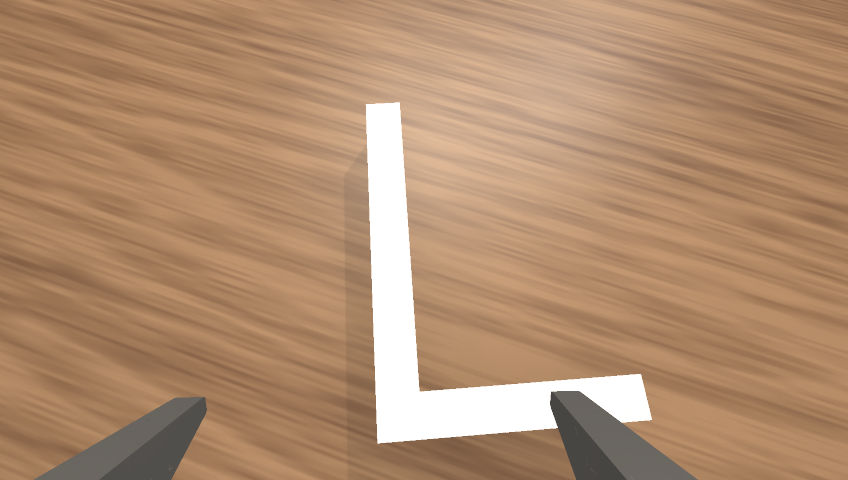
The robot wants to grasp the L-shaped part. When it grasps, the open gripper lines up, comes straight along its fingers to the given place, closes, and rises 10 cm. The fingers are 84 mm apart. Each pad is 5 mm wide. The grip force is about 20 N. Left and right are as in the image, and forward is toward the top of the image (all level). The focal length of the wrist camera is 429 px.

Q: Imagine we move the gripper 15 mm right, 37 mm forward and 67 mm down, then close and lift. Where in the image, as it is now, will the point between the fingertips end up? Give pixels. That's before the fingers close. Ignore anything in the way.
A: [430, 306]

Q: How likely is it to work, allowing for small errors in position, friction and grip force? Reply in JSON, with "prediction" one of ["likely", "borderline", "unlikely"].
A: {"prediction": "likely"}
